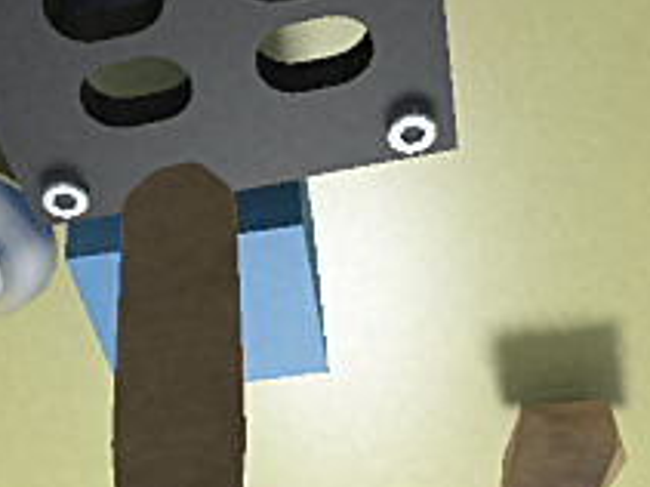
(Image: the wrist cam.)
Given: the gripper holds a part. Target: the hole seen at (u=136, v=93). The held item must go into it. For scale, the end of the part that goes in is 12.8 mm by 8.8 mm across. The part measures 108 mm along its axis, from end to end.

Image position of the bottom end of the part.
[178, 182]
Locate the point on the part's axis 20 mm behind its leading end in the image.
[178, 318]
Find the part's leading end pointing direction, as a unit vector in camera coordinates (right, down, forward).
[0.00, -0.79, 0.62]
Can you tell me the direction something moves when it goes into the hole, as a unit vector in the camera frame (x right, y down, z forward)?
[0.00, -0.79, 0.62]
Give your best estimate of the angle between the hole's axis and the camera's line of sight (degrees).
39
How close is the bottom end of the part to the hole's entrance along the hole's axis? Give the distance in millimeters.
16.1 mm
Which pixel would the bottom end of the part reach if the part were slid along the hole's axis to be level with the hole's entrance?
[178, 89]
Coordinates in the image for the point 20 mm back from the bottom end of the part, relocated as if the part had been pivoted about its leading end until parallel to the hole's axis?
[178, 318]
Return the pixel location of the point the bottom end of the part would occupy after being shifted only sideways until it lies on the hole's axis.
[132, 185]
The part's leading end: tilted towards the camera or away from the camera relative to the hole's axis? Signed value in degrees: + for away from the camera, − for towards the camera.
0
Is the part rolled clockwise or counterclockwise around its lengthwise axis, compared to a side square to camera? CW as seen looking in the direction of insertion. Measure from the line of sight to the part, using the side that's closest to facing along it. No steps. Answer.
Counterclockwise
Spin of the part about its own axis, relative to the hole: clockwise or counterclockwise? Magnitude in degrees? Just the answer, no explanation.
3° counterclockwise
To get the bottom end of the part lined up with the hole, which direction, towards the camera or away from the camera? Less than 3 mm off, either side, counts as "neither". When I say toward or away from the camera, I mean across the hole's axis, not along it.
neither
